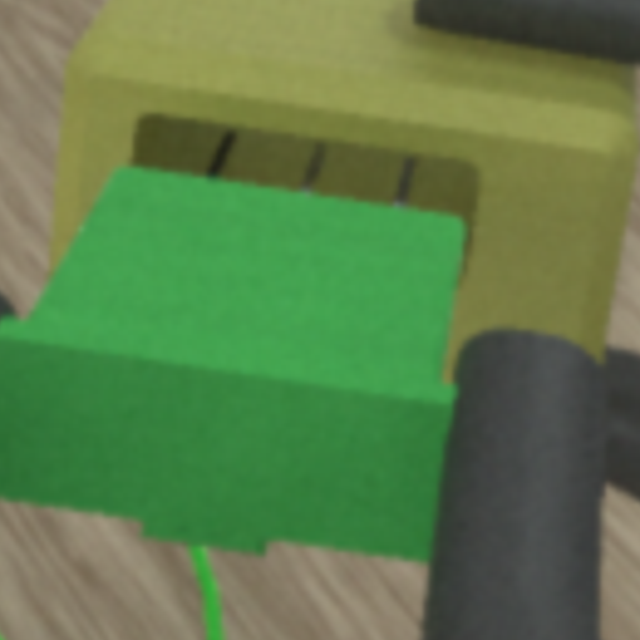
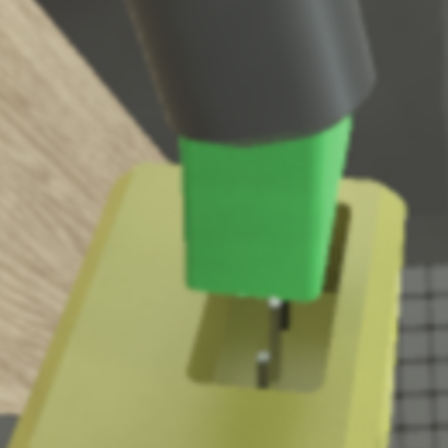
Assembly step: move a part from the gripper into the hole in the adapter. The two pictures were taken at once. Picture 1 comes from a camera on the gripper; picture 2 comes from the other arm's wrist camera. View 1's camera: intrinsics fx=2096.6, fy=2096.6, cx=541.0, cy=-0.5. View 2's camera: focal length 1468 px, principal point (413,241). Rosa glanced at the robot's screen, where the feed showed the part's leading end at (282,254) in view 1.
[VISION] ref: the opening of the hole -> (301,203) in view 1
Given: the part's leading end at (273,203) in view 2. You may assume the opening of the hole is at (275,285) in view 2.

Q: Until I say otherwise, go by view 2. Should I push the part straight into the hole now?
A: Yes. It's lined up and straight, so guide it straight in.
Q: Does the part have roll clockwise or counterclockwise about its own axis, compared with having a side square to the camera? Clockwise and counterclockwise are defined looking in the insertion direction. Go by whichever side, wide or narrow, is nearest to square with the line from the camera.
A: clockwise
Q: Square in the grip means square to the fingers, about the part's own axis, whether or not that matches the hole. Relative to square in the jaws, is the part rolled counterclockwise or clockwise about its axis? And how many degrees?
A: clockwise, 4 degrees
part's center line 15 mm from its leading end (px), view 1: (239,375)
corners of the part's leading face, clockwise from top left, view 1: (113,161), (467,215), (448,344), (100,292)
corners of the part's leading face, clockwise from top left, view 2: (236,116), (350,126), (317,305), (182,293)
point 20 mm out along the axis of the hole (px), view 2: (276,37)
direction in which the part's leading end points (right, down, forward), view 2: [-0.06, 0.80, 0.60]
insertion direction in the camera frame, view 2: [-0.06, 0.80, 0.60]
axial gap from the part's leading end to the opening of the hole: 7.1 mm
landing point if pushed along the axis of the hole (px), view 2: (273,283)
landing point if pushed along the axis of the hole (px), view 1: (299,205)
